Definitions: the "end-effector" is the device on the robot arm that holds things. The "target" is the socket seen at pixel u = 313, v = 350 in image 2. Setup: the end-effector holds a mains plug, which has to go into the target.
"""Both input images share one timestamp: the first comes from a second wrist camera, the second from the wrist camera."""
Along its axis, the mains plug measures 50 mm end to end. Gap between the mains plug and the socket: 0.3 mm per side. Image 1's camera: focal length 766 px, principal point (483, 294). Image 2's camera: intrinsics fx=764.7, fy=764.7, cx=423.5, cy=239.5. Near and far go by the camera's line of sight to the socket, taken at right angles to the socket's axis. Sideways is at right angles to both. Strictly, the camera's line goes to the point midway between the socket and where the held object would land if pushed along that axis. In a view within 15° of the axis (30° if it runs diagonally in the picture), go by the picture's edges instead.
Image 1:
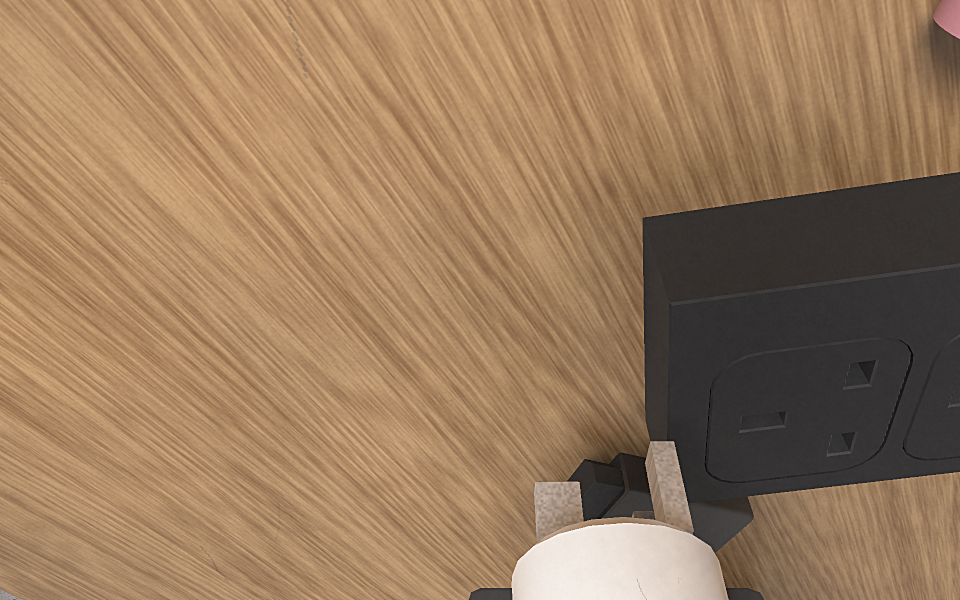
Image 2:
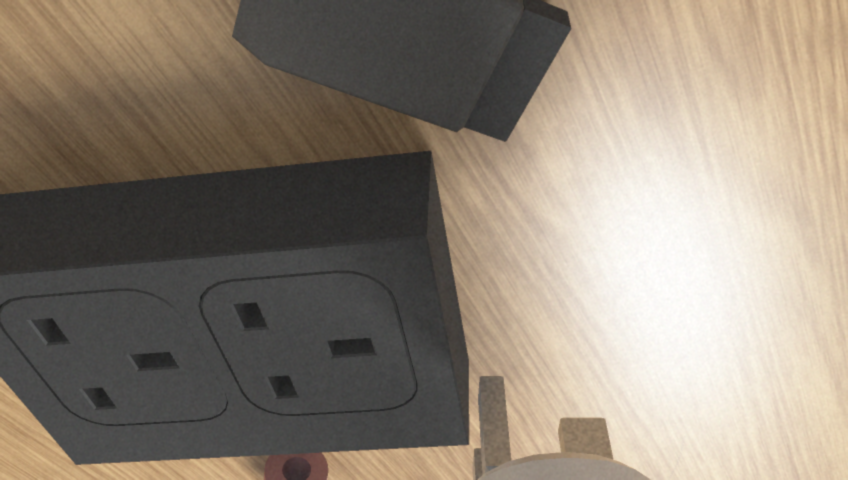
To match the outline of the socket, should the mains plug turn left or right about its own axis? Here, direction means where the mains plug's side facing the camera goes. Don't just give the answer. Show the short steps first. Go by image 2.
Across its tip, its midline runs from (475, 422) to (603, 422)
Matched to the socket, that would run from (475, 427) to (603, 416)
So it's rolled about 9° right
=> Left

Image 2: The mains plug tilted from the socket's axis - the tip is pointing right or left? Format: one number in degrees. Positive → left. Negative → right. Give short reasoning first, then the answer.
Tip at (539, 422)
10 mm back along its center line: (545, 472)
If it were straight, that would be at (543, 472)
The difference has a component of 2.2 px right
At about 5.86 px/mm, that's 2.2 / 5.86 = 0.4 mm
Its rear end leans asin(0.4 / 10) = 2° that way, so its tip points left
=> 2
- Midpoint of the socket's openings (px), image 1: (801, 417)
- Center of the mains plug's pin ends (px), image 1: (597, 485)
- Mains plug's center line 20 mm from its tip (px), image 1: (610, 591)
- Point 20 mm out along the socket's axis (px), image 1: (840, 505)
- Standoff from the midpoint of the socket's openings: 14.5 mm
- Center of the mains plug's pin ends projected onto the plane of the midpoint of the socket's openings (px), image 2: (533, 358)
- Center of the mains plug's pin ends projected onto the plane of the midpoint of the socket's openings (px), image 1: (586, 422)
